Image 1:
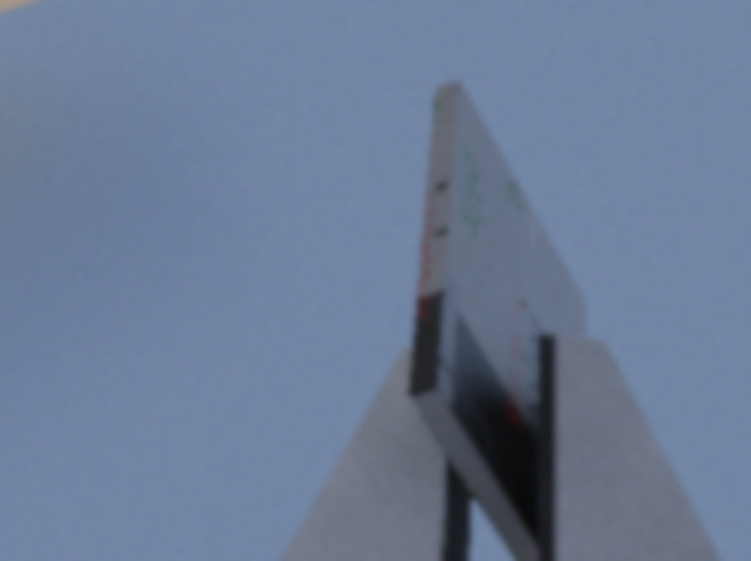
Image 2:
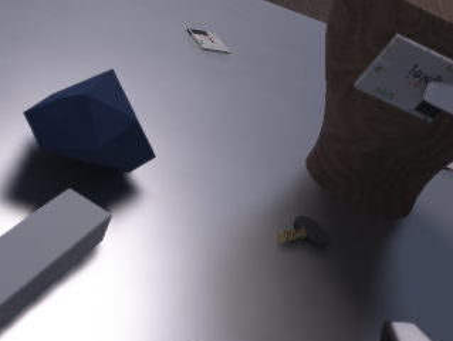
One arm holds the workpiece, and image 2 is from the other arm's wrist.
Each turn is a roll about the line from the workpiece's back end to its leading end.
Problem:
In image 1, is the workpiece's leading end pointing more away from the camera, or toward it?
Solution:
Away

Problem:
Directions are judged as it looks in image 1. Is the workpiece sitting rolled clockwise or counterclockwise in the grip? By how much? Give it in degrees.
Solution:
22 degrees counterclockwise

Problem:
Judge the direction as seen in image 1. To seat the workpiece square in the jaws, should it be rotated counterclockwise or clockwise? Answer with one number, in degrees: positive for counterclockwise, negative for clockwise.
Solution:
-22

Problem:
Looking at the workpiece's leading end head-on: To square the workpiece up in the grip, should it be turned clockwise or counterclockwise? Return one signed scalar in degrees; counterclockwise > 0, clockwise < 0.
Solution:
22
